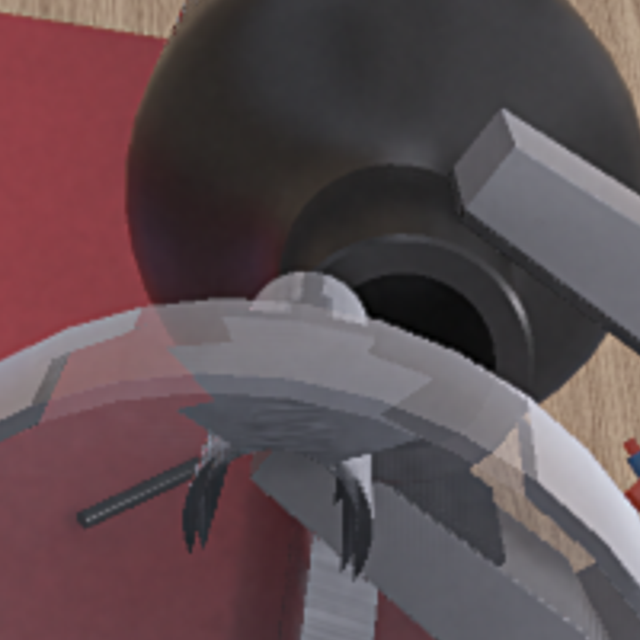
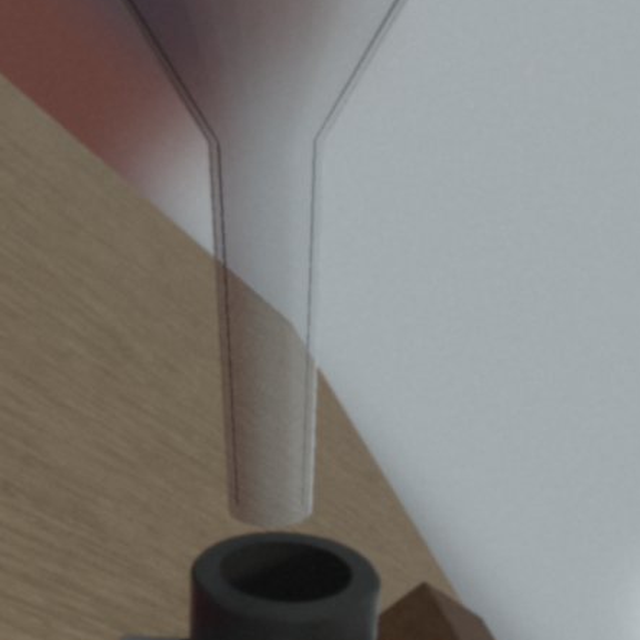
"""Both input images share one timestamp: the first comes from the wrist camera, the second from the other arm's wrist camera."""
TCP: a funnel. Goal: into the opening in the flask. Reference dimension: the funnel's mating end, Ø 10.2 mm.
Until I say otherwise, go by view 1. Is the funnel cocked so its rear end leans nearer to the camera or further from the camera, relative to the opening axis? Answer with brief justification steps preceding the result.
If it were straight, the funnel would be seen about 15° from end-on
It's seen about 18° from end-on
Its rear end leans 18 - 15 = 3° further from the camera, so its tip points nearer to the camera
So: further

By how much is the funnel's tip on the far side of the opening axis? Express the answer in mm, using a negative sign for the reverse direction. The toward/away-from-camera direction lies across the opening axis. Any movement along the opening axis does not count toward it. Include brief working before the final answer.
View 1: tip at (307, 329), opening at (403, 362)
View 2: tip at (270, 509), opening at (285, 570)
Let g be the gap along the axis, d the offset away from view 1's camera, and s the offset to the right in view 1
s ≈ -6.4 mm
In view 1 it looks -2.8 mm out along the axis: 0.27 g + 0.96 d + 0.07 s = -2.8
In view 2 it looks 5.8 mm out along the axis: 0.89 g - 0.31 d - 0.33 s = 5.8
Solving: g = 3.0 mm, d = -3.3 mm
So: -3.3

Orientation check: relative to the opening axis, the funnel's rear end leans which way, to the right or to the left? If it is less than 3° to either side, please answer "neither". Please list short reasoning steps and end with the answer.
Tip at (307, 329)
30 mm back along its center line: (282, 491)
If it were straight, that would be at (302, 469)
The difference has a component of 21.6 px to the left
At about 18.11 px/mm, that's 21.6 / 18.11 = 1.2 mm
Its rear end leans asin(1.2 / 30) = 2° that way, so its tip points to the right
So: neither

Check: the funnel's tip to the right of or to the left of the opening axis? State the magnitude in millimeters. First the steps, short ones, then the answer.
Tip at (307, 329), opening at (403, 362)
Gap along the axis ≈ 3.0 mm
Pushed straight in, it lands at (307, 318)
Its miss has a component of 93.8 px to the left
Scale that way ≈ 14.68 px/mm
Offset = 93.8 / 14.68 = 6.4 mm
So: 6.4 mm left

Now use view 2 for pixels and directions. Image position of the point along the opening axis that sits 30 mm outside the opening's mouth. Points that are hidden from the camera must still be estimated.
(305, 248)

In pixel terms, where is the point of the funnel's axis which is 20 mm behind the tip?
(268, 309)

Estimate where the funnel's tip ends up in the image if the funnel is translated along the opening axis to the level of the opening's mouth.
(268, 537)

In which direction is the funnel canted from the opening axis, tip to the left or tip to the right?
right

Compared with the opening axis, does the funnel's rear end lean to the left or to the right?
left

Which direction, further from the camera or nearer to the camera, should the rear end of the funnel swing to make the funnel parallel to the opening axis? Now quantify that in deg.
0°

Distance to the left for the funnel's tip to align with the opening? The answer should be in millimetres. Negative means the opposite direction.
-1.8

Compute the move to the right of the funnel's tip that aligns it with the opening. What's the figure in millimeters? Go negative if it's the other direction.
1.8

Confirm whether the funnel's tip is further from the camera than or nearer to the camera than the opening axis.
further

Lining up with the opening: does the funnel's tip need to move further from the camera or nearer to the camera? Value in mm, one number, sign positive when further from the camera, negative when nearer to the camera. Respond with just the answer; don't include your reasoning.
-6.9
